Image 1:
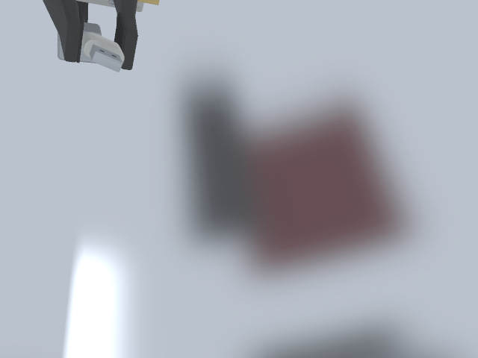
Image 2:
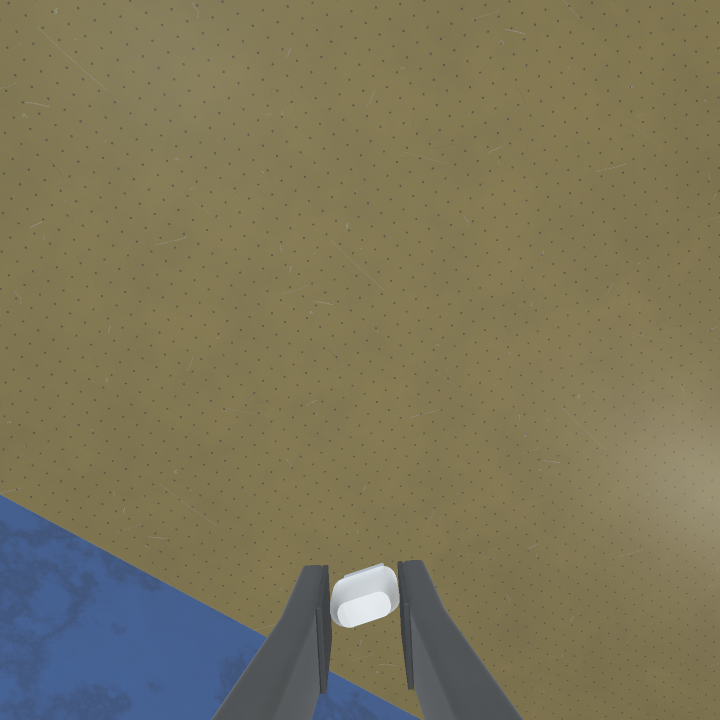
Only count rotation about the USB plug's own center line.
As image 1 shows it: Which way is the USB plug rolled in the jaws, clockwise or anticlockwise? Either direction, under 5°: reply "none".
clockwise

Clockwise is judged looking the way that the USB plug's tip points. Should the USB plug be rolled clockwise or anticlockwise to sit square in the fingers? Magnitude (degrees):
15° clockwise

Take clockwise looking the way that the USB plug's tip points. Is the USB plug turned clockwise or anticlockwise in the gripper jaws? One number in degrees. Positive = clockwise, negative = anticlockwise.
-15

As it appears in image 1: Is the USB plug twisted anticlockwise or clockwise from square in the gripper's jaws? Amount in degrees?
15° clockwise

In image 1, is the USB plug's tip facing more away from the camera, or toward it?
toward
